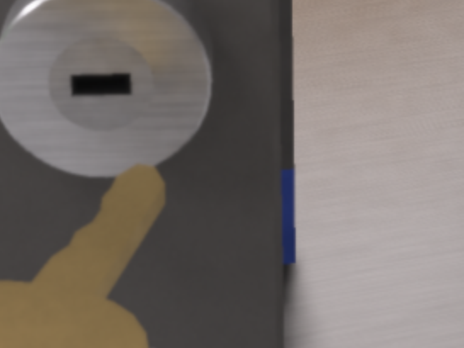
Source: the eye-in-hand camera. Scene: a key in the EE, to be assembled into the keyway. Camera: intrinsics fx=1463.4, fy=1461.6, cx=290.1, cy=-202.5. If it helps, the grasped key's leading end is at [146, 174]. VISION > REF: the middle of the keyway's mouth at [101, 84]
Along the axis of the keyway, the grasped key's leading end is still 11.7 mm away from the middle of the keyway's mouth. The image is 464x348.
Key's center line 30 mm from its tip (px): [34, 341]
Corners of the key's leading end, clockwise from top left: [137, 163], [154, 166], [154, 185], [138, 182]
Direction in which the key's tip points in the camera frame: [0.27, -0.31, 0.91]
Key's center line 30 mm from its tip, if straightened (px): [126, 347]
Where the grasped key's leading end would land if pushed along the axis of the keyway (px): [151, 121]
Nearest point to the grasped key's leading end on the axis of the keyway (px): [91, 135]

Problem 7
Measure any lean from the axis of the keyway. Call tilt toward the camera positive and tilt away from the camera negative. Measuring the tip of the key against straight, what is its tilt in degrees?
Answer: +3°

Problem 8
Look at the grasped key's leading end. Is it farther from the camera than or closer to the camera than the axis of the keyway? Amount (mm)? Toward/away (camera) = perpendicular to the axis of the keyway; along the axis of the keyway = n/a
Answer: Farther, 4.3 mm

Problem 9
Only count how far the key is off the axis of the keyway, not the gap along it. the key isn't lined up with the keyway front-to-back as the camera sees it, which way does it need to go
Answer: forward, toward the camera

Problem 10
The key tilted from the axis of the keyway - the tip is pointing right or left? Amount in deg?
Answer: Right, 17°

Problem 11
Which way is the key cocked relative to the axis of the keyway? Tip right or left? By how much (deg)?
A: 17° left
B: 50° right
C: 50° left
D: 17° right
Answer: D
